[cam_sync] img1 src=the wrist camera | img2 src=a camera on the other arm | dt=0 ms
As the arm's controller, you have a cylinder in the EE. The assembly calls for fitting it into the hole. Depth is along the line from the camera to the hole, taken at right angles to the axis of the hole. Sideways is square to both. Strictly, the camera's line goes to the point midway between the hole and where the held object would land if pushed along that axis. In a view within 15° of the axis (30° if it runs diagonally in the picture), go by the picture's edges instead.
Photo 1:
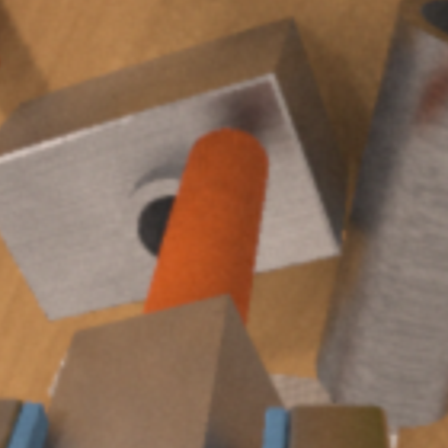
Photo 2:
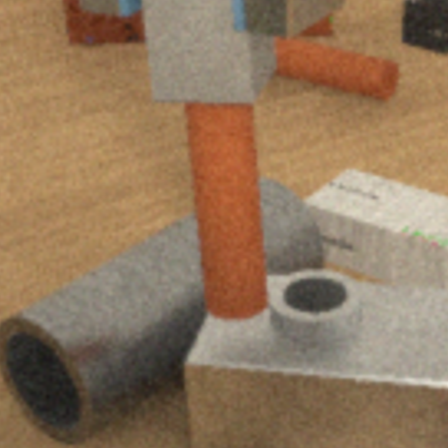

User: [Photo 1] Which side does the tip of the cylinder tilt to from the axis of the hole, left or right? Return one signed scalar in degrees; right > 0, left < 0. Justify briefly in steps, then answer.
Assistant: Tip at (228, 164)
50 mm back along its center line: (183, 373)
If it were straight, that would be at (161, 360)
The difference has a component of 25.4 px right
At about 8.3 px/mm, that's 25.4 / 8.3 = 3.1 mm
Its back end leans asin(3.1 / 50) = 4° that way, so its tip points left
Answer: -4
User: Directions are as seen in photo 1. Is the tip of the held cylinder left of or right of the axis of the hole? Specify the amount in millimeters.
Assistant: Right, 4.3 mm
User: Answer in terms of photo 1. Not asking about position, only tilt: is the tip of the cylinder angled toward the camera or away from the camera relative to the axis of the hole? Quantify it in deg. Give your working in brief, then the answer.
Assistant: Tip at (228, 164)
50 mm back along its center line: (183, 373)
If it were straight, that would be at (161, 360)
The difference has a component of 5.9 px away from the camera
At about 6.11 px/mm, that's 5.9 / 6.11 = 1.0 mm
Its back end leans asin(1.0 / 50) = 1° that way, so its tip points toward the camera
Answer: Toward, 1°
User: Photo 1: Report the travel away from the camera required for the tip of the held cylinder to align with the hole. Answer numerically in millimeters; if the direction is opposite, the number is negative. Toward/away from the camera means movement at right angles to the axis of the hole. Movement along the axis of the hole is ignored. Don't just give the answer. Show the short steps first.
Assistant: Photo 1: tip at (228, 164), hole at (176, 231)
Photo 2: tip at (237, 304), hole at (315, 294)
Let g be the gap along the axis, d the offset away from photo 1's camera, and s the offset to the right in photo 1
s ≈ 4.3 mm
In photo 1 it looks -13.3 mm out along the axis: 0.57 g + 0.82 d - 0.02 s = -13.3
In photo 2 it looks -1.6 mm out along the axis: 0.84 g + 0.33 d + 0.43 s = -1.6
Solving: g = 3.1 mm, d = -18.2 mm
Answer: +18.2
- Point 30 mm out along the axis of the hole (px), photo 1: (136, 335)
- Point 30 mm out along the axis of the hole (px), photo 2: (311, 174)
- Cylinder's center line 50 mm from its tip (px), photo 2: (216, 83)
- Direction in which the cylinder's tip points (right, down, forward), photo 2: [0.04, 0.86, 0.52]
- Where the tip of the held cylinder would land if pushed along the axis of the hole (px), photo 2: (238, 317)
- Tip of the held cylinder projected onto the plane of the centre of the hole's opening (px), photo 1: (231, 156)
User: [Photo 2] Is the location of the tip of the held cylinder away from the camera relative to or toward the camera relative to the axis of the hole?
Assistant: Toward
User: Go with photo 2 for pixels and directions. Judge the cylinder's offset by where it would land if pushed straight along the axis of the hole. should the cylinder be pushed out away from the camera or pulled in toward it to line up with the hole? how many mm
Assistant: pushed out away from the camera, 7.3 mm
